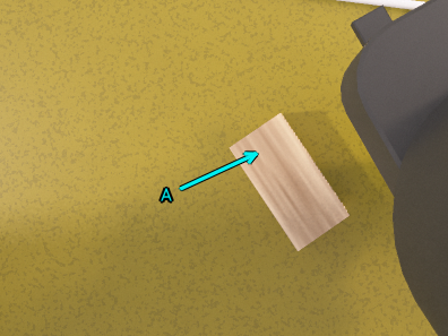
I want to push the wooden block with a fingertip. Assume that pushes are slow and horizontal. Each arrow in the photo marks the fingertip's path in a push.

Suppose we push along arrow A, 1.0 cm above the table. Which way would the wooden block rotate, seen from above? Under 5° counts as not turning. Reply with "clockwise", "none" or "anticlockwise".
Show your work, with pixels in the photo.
The push goes from [181, 188] to [255, 154].
In the photo, it goes mostly right.
The center of mass is at [289, 178].
The push's line passes above the center of mass.
Pushing right, above the center of mass, turns it clockwise.
Answer: clockwise
